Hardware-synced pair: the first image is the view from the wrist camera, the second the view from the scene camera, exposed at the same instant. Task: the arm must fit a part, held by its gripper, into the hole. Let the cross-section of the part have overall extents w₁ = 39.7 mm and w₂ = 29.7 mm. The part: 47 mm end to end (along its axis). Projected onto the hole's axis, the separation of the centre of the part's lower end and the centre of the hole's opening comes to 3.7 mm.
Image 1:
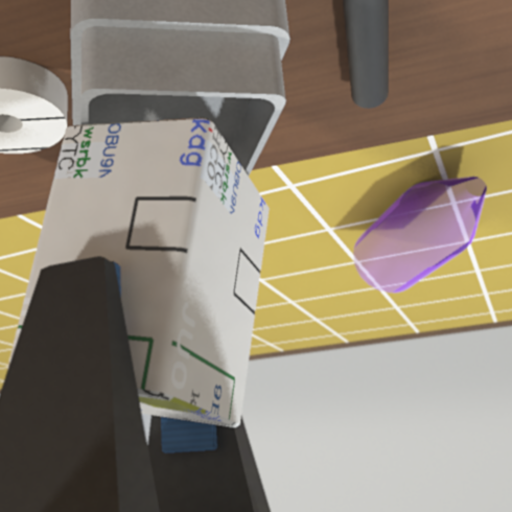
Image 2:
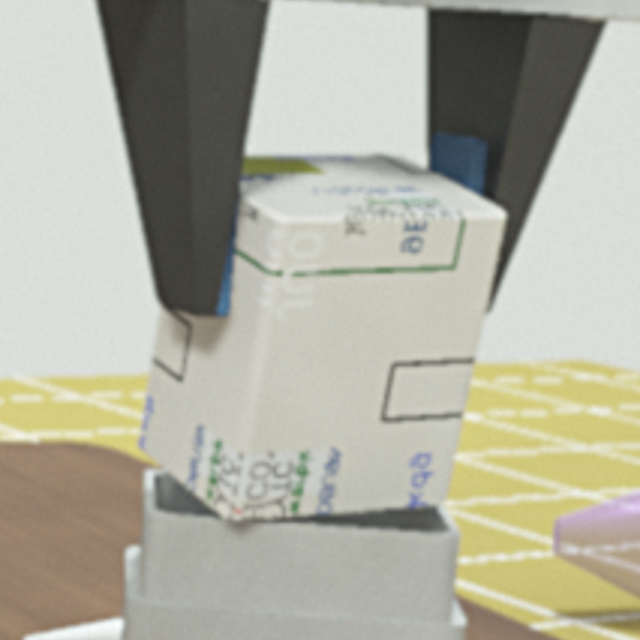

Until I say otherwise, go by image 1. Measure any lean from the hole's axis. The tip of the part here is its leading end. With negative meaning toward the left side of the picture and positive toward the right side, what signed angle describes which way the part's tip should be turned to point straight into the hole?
-12°
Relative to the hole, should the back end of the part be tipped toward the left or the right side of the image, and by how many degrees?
Toward the right side, 12 degrees
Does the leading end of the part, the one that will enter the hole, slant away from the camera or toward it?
toward
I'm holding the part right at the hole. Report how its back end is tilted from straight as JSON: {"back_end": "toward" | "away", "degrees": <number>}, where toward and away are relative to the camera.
{"back_end": "away", "degrees": 3}
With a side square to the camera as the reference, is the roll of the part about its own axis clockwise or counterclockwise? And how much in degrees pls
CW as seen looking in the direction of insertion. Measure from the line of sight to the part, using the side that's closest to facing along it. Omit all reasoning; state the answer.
Counterclockwise, 27 deg
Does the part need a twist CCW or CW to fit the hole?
It needs a 30° twist CW.
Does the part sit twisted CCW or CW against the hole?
It sits twisted 30° CCW.
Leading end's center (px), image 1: [175, 169]
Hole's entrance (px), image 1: [170, 156]
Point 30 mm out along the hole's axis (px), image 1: [176, 295]
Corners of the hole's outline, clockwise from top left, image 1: [88, 92], [280, 98], [230, 202], [87, 199]
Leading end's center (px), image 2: [290, 476]
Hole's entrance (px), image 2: [296, 501]
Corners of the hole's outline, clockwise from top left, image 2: [153, 470], [428, 490], [453, 535], [154, 513]
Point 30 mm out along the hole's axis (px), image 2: [314, 308]
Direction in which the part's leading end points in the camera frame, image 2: [-0.12, 0.91, 0.39]
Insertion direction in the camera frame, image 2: [-0.06, 0.98, 0.20]
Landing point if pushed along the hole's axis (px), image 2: [288, 500]
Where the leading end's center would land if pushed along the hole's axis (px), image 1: [174, 153]
